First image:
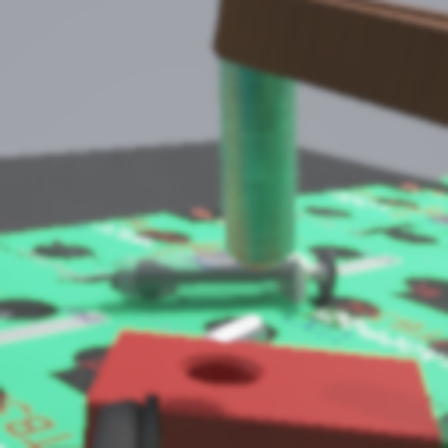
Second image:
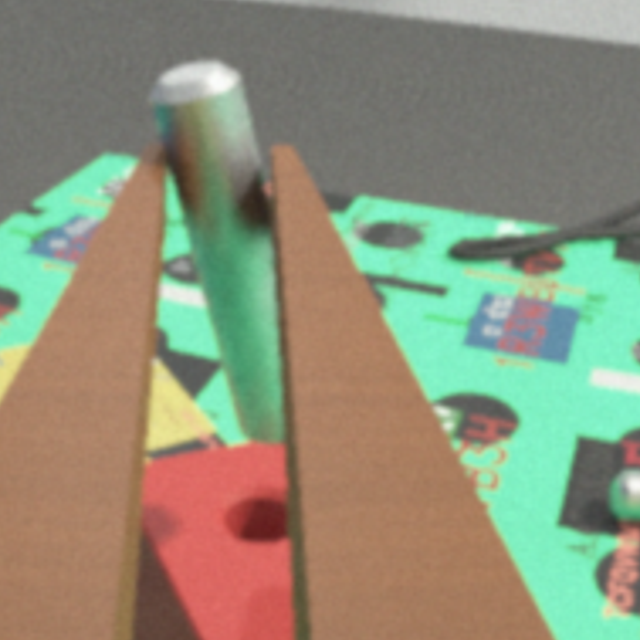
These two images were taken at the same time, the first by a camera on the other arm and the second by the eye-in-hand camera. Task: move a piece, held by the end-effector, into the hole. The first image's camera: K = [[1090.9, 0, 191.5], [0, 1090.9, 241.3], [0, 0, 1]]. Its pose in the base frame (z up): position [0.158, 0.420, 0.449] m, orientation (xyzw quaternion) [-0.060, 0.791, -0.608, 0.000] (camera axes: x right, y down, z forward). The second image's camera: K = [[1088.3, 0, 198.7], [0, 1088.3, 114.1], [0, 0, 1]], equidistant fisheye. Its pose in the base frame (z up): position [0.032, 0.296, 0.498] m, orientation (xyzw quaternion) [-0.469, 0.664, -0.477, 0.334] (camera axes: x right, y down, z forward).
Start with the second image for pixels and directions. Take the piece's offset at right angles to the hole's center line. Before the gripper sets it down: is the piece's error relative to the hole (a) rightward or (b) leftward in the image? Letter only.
a
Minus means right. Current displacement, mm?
-2.5 mm
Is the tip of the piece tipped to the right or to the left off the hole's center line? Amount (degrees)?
14 deg right
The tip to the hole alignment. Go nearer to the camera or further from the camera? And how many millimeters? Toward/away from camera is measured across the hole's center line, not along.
4.4 mm further
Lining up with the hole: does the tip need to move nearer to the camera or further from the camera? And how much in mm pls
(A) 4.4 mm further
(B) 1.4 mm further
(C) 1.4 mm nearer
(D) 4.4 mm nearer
A
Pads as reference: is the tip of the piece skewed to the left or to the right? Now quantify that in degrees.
14 deg right
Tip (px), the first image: (260, 257)
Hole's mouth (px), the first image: (222, 369)
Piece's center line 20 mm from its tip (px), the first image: (258, 152)
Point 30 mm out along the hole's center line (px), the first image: (235, 207)
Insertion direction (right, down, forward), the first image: [-0.07, 0.96, 0.26]
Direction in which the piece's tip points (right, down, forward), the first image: [0.04, 0.89, 0.46]
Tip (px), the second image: (280, 429)
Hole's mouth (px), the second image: (260, 513)
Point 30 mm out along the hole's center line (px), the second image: (266, 368)
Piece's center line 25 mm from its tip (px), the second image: (246, 293)
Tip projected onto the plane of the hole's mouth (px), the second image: (274, 530)
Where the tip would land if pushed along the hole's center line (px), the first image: (249, 371)
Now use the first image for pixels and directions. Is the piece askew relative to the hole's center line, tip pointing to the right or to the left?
Right
